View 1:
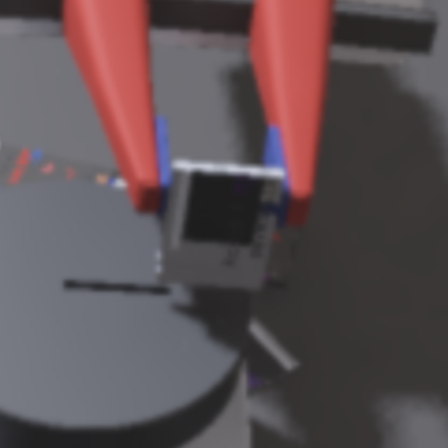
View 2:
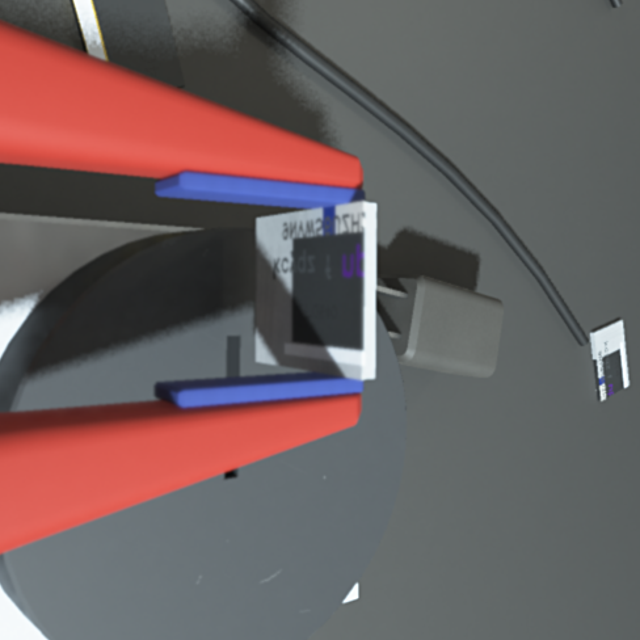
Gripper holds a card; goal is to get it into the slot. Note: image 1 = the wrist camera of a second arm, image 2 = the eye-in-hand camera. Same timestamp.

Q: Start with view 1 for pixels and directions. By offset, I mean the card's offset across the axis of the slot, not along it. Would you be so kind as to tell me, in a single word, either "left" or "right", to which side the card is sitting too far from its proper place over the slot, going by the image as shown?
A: right

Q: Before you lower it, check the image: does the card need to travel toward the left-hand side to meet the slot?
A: Yes

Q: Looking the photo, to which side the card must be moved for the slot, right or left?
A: Left

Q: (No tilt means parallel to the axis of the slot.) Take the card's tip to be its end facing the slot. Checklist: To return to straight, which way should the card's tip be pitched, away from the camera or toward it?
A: The tip should be pitched 6° away from the camera.

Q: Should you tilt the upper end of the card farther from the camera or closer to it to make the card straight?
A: closer

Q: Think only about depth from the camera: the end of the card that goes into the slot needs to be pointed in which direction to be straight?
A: Away from the camera
